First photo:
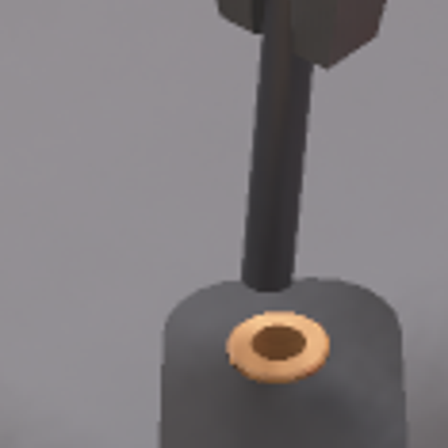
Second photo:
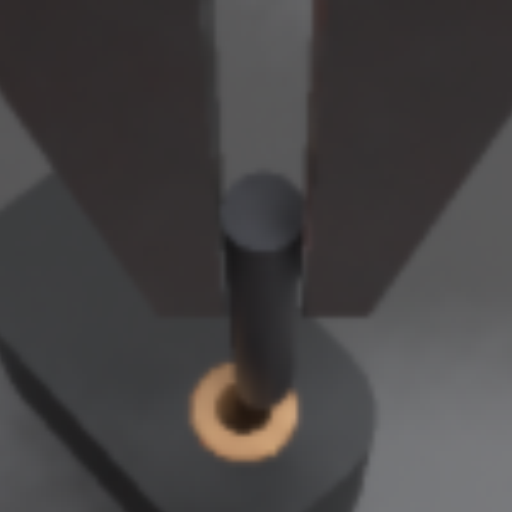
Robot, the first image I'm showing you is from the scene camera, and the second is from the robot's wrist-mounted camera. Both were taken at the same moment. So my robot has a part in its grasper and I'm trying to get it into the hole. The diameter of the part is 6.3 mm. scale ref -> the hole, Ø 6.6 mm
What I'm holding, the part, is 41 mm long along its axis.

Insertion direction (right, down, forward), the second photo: [0.00, 0.30, 0.95]
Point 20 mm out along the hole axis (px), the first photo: [277, 210]
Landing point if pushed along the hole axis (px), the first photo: [267, 332]
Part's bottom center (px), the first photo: [267, 278]
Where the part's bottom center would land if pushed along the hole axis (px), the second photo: [263, 412]
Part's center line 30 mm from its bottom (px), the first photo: [286, 60]

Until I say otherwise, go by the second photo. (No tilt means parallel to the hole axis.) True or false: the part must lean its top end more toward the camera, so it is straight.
False

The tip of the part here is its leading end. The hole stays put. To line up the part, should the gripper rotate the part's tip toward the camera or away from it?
Rotate the tip 7° toward the camera.

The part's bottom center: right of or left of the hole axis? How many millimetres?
Right, 2.2 mm

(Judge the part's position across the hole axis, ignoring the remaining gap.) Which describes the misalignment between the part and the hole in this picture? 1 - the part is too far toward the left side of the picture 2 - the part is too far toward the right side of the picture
2
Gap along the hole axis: 8.4 mm
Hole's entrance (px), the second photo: [243, 408]
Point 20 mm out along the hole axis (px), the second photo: [240, 326]
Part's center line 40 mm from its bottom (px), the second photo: [263, 219]
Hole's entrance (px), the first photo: [278, 342]
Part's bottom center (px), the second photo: [263, 381]
